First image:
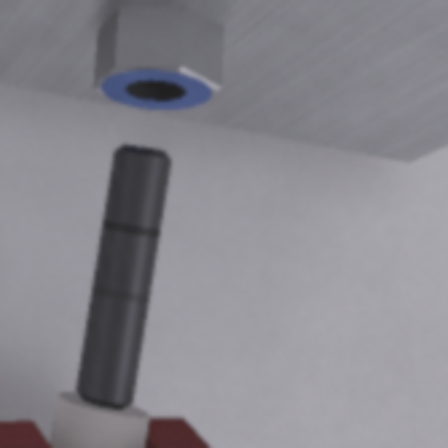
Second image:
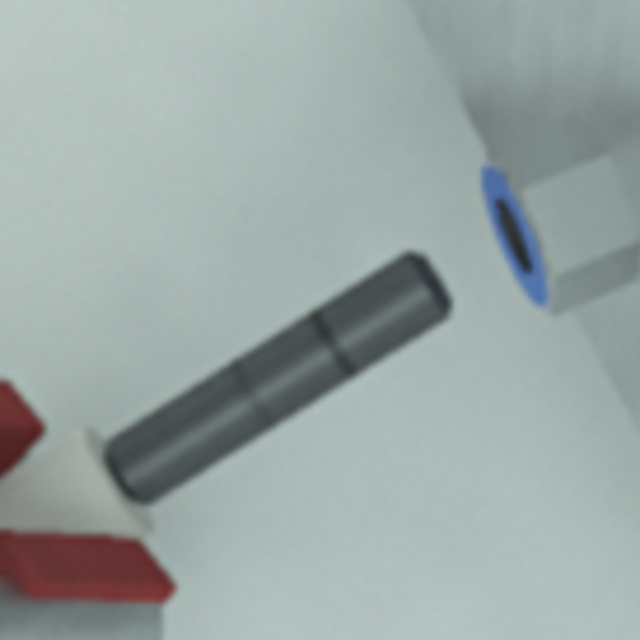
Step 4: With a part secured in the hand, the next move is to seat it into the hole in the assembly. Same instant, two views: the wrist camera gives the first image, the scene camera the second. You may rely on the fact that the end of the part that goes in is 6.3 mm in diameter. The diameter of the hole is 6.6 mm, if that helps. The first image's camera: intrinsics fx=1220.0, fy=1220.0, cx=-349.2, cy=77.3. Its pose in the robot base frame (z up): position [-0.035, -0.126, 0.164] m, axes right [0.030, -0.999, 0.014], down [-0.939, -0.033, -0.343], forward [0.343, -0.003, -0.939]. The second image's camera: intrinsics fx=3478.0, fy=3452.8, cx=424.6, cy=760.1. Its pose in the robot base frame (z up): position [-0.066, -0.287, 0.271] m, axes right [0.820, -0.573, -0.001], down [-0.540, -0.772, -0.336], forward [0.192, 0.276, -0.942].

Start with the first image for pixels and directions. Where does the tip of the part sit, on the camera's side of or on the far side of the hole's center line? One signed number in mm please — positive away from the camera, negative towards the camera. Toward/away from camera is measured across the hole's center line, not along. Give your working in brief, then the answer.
The first image: tip at [144, 147], hole at [155, 90]
The second image: tip at [438, 277], hole at [514, 236]
Let g be the gap along the axis, d the offset away from the first image's camera, and s the offset to the right in the first image
s ≈ -0.8 mm
In the first image it looks 6.6 mm out along the axis: 0.92 g + 0.38 d = 6.6
In the second image it looks 0.7 mm across the axis (down is positive): 0.72 d + 0.7 s = 0.7
Solving: g = 6.5 mm, d = 1.7 mm
=> 1.7
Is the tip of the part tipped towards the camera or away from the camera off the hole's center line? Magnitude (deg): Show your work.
If it were straight, the part would be seen about 70° from end-on
It's seen about 89° from end-on
Its tail end leans 89 - 70 = 19° away from the camera, so its tip points towards the camera
=> towards, 19 degrees
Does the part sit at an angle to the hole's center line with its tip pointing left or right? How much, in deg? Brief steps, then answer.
Tip at [144, 147]
30 mm back along its center line: [102, 404]
If it were straight, that would be at [126, 409]
The difference has a component of 24.8 px left
At about 9.71 px/mm, that's 24.8 / 9.71 = 2.6 mm
Its tail end leans asin(2.6 / 30) = 5° that way, so its tip points right
=> right, 5 degrees
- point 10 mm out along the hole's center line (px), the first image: [150, 172]
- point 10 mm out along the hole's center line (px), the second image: [397, 284]
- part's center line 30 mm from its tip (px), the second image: [118, 479]
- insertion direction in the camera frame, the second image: [0.91, -0.40, 0.14]
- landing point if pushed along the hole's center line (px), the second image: [513, 246]
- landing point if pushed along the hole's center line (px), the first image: [147, 96]
